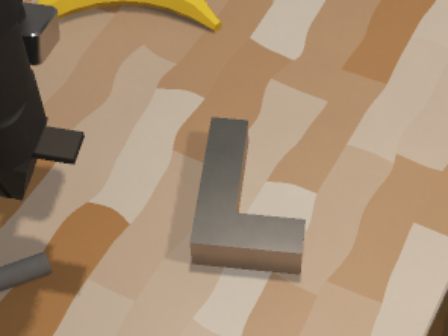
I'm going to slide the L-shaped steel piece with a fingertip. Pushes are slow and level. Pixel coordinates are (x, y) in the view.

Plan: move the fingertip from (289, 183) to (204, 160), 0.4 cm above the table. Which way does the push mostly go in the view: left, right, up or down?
left

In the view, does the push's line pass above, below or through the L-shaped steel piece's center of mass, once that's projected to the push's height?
Above it

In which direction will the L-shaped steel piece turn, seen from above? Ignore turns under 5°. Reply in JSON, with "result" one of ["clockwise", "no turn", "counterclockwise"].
{"result": "counterclockwise"}
